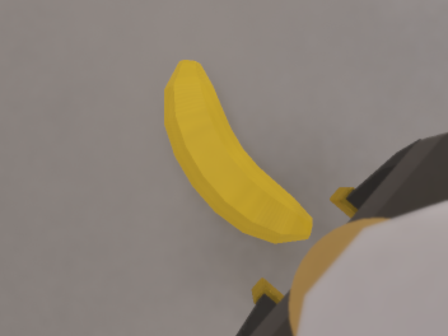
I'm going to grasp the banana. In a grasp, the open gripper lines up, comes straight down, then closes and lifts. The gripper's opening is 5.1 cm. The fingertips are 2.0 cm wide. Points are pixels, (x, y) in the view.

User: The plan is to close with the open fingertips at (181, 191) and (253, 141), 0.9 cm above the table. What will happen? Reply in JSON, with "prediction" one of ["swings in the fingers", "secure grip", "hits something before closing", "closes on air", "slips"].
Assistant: {"prediction": "secure grip"}
